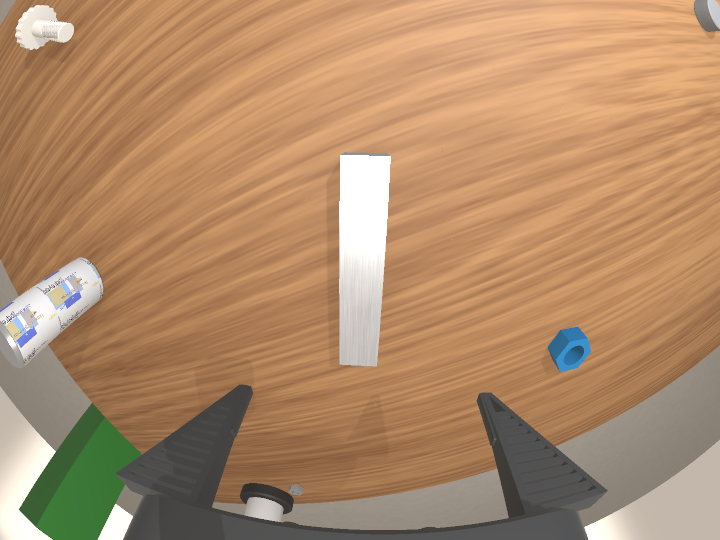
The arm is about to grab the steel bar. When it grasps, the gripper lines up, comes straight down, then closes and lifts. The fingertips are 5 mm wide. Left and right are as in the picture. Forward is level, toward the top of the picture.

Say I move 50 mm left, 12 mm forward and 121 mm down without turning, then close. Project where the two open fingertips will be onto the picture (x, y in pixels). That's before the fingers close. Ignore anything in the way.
(241, 260) and (370, 263)

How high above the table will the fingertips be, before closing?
6 mm

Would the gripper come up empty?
Yes

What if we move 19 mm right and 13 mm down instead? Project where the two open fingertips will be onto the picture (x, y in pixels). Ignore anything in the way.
(298, 373) and (506, 374)

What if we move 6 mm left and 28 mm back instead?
(252, 425) and (452, 433)
